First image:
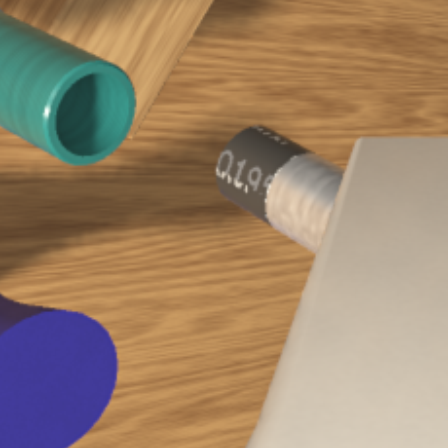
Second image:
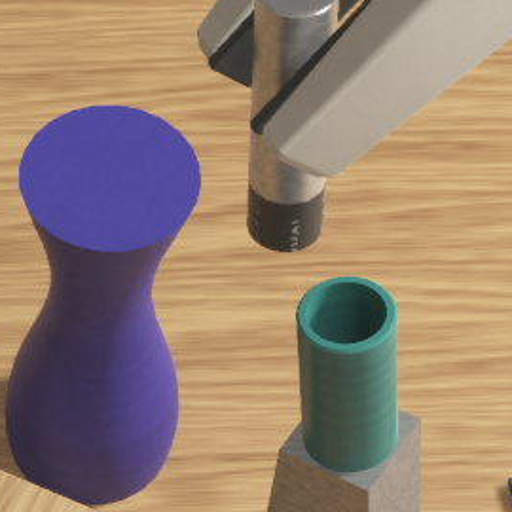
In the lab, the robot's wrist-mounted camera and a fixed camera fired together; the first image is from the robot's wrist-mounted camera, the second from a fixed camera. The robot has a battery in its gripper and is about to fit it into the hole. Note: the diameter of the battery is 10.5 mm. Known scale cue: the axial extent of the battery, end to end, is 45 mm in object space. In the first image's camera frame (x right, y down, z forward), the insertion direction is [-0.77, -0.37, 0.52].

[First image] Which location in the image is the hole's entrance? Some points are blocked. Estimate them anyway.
(93, 114)
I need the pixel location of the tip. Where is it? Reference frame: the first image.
(247, 163)
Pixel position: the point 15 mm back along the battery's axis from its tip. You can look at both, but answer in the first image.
(326, 209)
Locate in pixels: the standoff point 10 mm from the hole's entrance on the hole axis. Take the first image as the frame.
(141, 139)
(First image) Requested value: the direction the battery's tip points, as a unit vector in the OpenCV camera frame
[-0.72, -0.40, 0.57]
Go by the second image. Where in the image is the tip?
(284, 226)
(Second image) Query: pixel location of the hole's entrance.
(346, 312)
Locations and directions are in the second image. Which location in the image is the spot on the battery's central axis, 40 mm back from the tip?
(296, 10)
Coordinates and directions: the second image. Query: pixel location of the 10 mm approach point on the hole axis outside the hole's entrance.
(345, 268)
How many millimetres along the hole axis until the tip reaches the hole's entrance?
21 mm
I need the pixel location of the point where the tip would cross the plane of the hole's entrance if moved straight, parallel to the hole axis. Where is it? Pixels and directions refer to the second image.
(290, 320)
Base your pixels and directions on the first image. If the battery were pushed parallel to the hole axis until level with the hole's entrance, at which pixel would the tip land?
(142, 111)
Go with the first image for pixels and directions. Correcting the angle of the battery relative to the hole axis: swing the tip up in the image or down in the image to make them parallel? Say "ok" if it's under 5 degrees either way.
ok
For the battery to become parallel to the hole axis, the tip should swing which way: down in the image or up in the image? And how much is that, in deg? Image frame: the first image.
Down, 3 degrees
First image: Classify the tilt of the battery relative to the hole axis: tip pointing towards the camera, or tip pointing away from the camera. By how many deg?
Away, 3 degrees
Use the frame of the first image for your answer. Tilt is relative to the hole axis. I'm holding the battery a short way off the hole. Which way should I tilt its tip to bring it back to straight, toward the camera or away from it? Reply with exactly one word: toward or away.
toward
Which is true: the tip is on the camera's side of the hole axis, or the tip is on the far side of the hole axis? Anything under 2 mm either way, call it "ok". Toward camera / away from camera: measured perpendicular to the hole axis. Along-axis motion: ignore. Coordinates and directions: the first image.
Far side
